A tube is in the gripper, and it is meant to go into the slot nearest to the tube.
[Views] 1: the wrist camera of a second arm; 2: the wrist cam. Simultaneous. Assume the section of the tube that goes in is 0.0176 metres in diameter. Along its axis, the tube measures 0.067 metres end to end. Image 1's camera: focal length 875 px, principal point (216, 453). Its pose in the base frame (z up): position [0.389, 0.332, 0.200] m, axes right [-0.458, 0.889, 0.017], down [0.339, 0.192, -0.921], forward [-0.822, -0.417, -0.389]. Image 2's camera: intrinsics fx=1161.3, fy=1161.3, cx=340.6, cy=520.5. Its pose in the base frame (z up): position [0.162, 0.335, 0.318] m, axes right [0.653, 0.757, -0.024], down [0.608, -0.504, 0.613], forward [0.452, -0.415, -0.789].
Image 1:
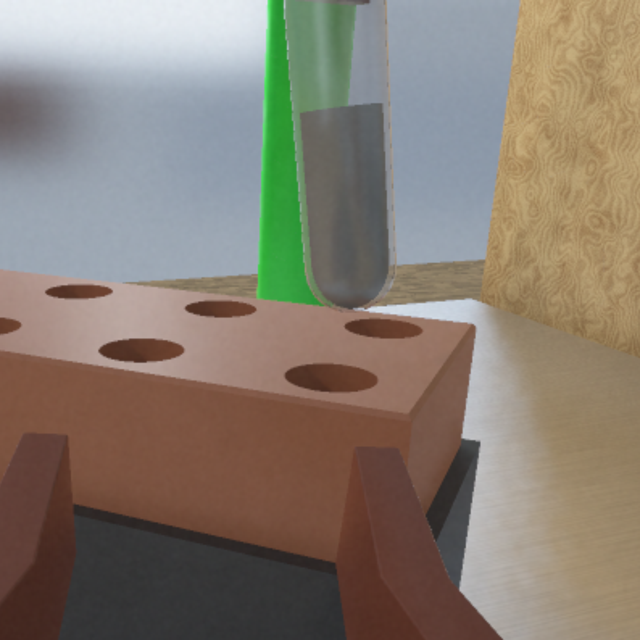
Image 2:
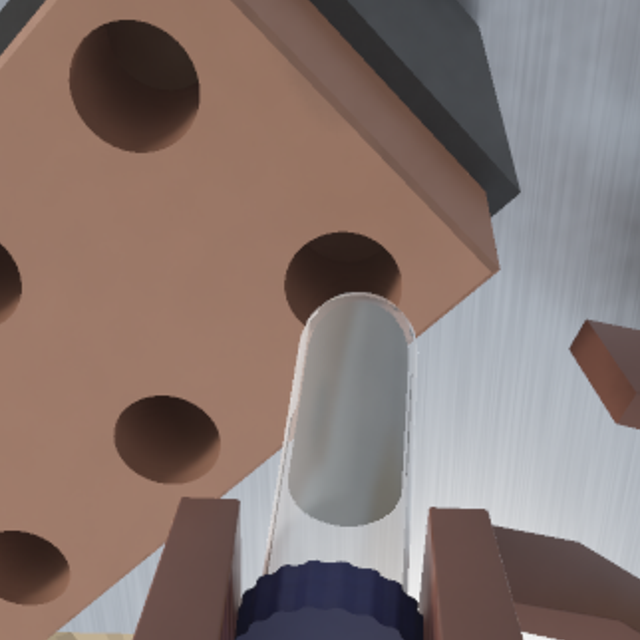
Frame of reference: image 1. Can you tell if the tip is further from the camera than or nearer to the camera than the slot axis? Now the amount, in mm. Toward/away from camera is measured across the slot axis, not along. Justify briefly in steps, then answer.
Image 1: tip at (353, 310), slot at (331, 377)
Image 2: tip at (361, 318), slot at (343, 287)
Let g be the gap along the axis, d the offset away from image 1's camera, and s the offset to the right in image 1
s ≈ 3.4 mm
In image 1 it looks 13.4 mm out along the axis: 0.95 g + 0.3 d = 13.4
In image 2 it looks 3.1 mm across the axis (right is positive): -0.88 d + 0.47 s = 3.1
Solving: g = 14.6 mm, d = -1.7 mm
Answer: nearer, 1.7 mm
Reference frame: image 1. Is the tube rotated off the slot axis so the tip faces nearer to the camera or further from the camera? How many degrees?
further, 1°
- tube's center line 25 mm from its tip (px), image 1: (345, 179)
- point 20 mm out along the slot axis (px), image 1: (337, 280)
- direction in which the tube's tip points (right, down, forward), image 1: [0.12, 0.91, 0.39]
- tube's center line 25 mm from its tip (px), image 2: (351, 424)
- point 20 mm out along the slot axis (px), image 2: (340, 347)
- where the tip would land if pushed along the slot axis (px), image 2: (362, 275)
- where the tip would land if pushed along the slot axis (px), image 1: (347, 380)
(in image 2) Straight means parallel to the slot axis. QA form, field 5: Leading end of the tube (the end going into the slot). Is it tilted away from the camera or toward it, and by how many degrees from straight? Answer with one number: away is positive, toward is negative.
-7°
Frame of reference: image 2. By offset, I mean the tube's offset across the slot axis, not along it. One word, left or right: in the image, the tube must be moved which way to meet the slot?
left
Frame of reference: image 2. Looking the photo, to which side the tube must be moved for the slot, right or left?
Left
